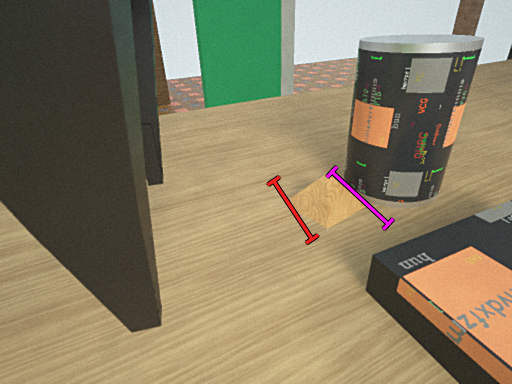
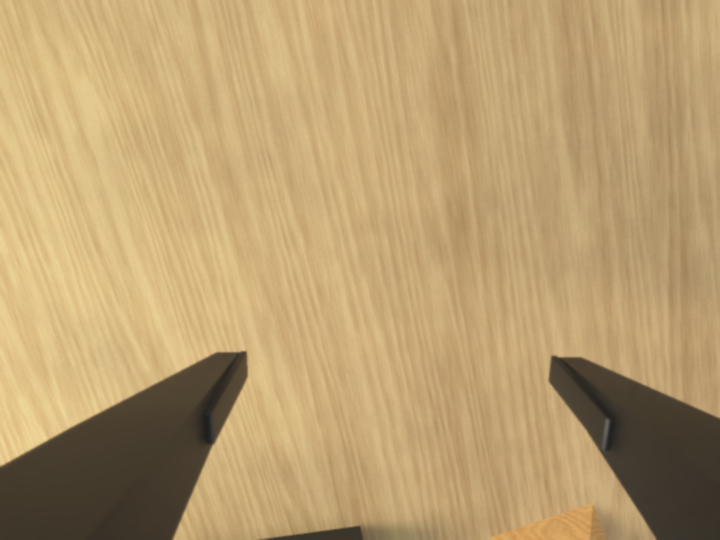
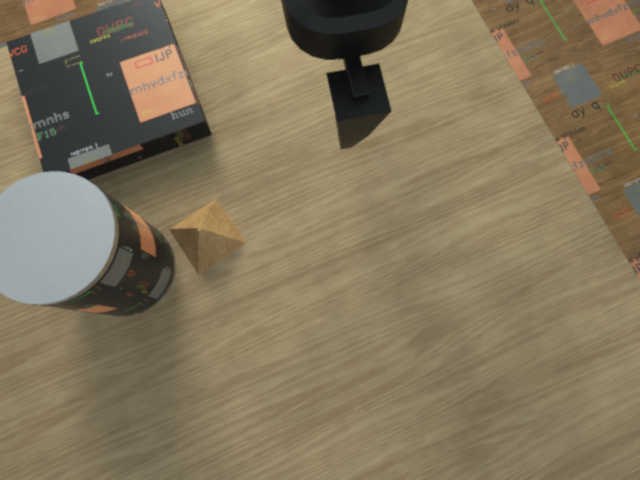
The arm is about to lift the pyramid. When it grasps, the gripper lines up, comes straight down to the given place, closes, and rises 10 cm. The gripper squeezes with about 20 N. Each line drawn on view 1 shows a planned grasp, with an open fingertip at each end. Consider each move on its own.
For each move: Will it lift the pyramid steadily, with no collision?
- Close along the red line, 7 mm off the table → No
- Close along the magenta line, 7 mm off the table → No
